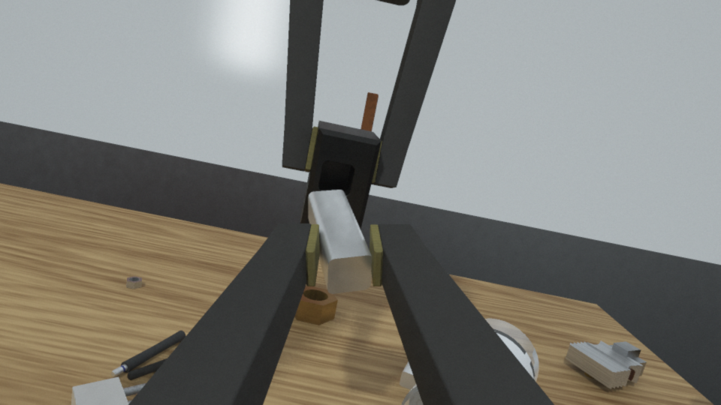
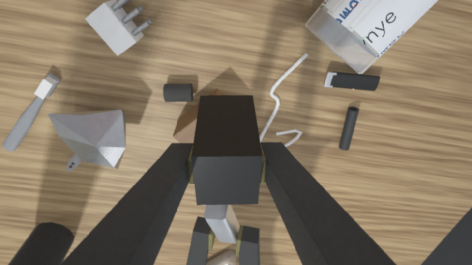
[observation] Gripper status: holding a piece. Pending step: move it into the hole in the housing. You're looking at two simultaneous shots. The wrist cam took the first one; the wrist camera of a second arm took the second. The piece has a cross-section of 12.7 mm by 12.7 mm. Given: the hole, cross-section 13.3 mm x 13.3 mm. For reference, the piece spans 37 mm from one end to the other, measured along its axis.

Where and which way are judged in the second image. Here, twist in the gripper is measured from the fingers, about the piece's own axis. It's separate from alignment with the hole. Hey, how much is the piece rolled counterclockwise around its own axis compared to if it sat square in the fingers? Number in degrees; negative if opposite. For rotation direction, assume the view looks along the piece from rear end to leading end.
-2
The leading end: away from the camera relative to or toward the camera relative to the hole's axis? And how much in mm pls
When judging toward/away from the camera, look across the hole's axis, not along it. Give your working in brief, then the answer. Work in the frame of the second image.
The second image: leading end at (216, 208), hole at (222, 175)
The first image: leading end at (326, 206), hole at (336, 178)
Let g be the gap along the axis, d the offset away from the second image's camera, and s the offset to the right in the second image
s ≈ -4.0 mm
In the second image it looks 17.8 mm out along the axis: 0.7 g - 0.71 d - 0.01 s = 17.8
In the first image it looks 8.9 mm out along the axis: 0.24 g + 0.89 d + 0.39 s = 8.9
Solving: g = 29.3 mm, d = 3.9 mm
So: away, 3.9 mm
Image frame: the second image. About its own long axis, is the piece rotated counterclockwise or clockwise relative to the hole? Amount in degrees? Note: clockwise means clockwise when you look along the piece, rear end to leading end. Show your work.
Across its leading end, its midline runs from (205, 207) to (227, 209)
Matched to the hole, that would run from (205, 209) to (227, 206)
So it's rolled about 12° counterclockwise
So: counterclockwise, 12°
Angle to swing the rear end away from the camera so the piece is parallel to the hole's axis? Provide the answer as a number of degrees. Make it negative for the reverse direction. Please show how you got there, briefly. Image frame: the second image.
Leading end at (216, 208)
30 mm back along its center line: (227, 229)
If it were straight, that would be at (217, 239)
The difference has a component of 8.5 px away from the camera
At about 1.41 px/mm, that's 8.5 / 1.41 = 6.0 mm
Its rear end leans asin(6.0 / 30) = 12° that way, so its leading end points toward the camera
So: -12
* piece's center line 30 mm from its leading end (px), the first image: (344, 259)
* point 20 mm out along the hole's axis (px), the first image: (338, 191)
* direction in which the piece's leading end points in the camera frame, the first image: [-0.24, -0.51, 0.82]
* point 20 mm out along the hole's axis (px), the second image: (223, 202)
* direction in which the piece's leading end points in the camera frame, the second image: [-0.19, -0.64, -0.75]
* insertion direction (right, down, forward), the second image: [0.01, -0.80, -0.60]
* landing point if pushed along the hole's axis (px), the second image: (214, 170)
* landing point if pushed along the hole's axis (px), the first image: (325, 185)
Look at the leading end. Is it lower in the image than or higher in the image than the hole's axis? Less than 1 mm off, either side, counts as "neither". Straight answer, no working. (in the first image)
lower
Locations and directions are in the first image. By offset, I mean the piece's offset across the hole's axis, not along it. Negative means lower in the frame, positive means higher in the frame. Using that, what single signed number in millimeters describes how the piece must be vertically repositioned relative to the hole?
+2.7 mm
